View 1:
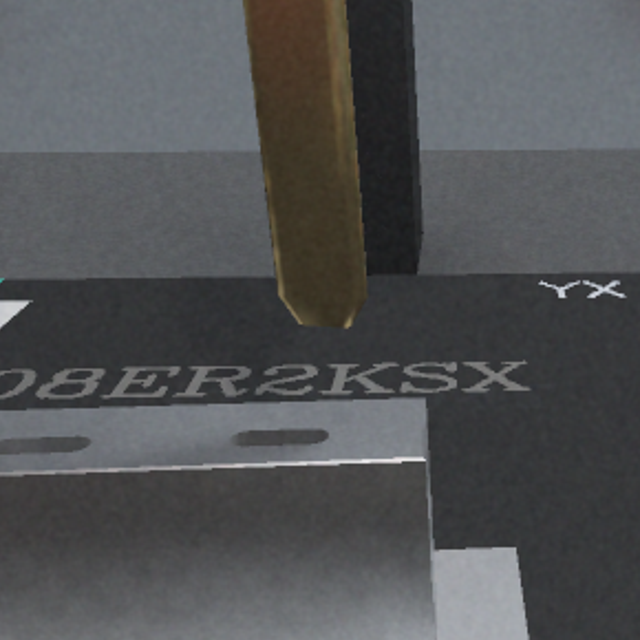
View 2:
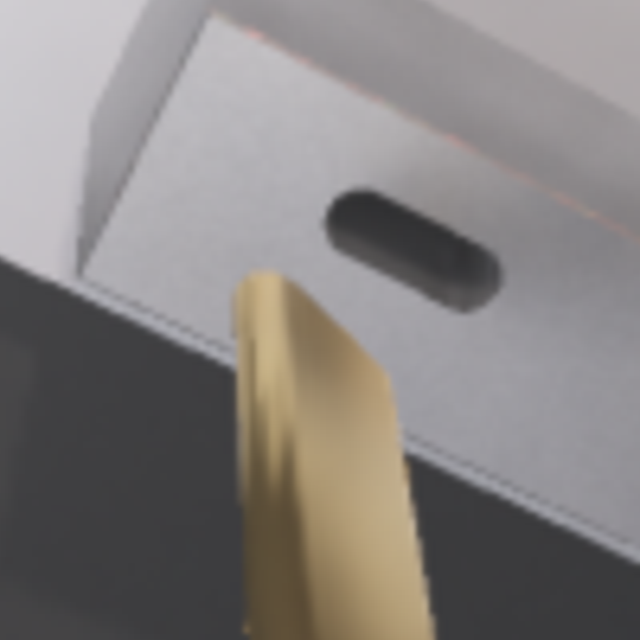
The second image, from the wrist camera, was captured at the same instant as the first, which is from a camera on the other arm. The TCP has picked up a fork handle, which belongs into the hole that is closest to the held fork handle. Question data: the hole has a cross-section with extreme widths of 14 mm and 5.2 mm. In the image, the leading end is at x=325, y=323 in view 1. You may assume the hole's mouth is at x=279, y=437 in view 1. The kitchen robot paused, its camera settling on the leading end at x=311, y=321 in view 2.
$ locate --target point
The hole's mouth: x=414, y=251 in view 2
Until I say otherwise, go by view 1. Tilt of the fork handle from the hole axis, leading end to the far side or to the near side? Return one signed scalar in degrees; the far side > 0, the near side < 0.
0
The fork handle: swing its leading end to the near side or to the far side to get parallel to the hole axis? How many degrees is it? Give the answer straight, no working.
0°
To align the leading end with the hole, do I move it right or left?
Left
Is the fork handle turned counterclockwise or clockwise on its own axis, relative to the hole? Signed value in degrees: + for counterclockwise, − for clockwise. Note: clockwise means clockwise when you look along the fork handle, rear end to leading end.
-17
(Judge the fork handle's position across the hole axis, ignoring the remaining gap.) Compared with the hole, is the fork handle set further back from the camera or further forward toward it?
Further back
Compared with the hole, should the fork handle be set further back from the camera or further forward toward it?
Further forward
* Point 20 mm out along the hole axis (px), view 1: x=262, y=300
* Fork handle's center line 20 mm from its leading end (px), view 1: x=310, y=173
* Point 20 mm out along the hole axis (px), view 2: x=437, y=363
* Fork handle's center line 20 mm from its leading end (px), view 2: x=325, y=454
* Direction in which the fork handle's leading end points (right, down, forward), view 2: [-0.07, -0.57, 0.82]
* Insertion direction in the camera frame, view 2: [-0.07, -0.57, 0.82]
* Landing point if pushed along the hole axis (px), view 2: x=302, y=235
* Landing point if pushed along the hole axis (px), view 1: x=335, y=427
